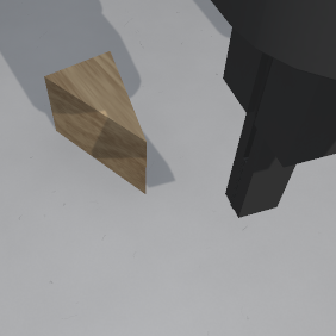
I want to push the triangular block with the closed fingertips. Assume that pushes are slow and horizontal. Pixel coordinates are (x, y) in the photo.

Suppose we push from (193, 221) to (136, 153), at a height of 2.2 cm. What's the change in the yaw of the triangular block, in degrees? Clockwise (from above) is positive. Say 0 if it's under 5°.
0
